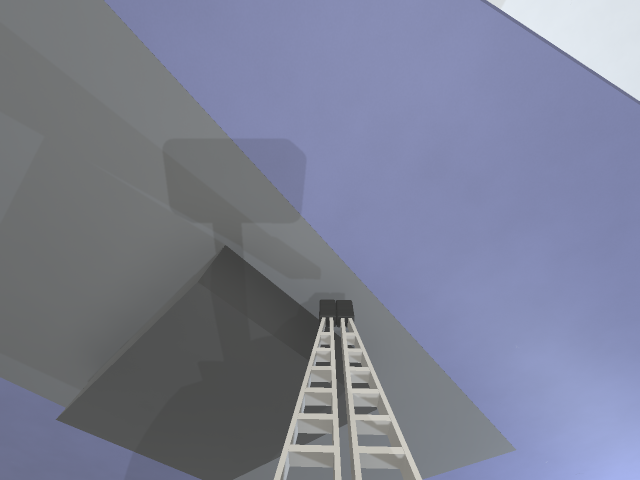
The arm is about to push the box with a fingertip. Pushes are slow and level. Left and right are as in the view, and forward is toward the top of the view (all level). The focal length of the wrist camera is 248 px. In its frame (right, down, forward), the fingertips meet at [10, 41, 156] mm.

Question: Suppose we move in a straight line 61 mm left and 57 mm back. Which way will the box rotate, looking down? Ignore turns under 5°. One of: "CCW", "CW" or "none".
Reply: none
